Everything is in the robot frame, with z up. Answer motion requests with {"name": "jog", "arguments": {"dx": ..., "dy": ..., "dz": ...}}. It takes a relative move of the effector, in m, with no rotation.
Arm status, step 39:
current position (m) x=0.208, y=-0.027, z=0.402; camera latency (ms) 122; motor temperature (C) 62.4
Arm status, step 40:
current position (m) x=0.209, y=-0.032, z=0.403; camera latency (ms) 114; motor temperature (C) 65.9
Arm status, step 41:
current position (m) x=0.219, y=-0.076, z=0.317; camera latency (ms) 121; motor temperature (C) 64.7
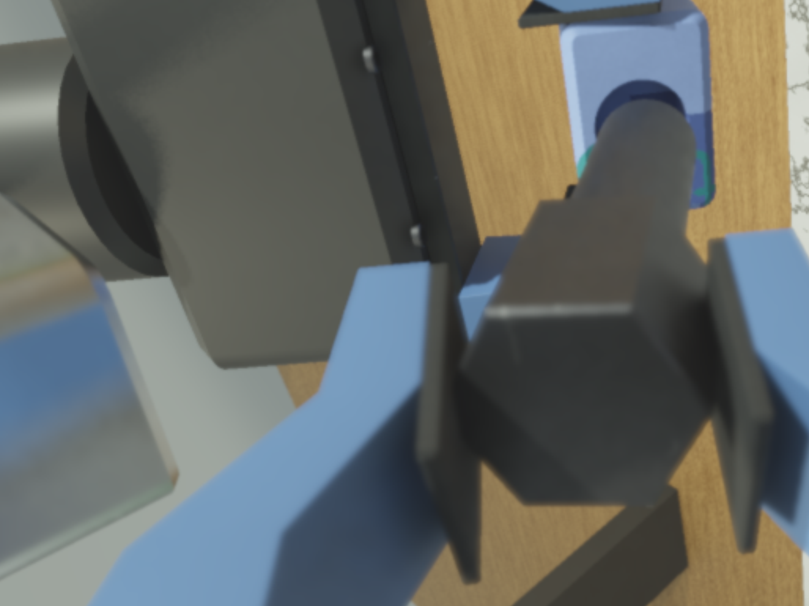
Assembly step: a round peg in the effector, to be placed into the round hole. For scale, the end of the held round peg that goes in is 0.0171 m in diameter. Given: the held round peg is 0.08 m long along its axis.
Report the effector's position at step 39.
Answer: x=0.208, y=-0.027, z=0.402

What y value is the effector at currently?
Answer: -0.076 m
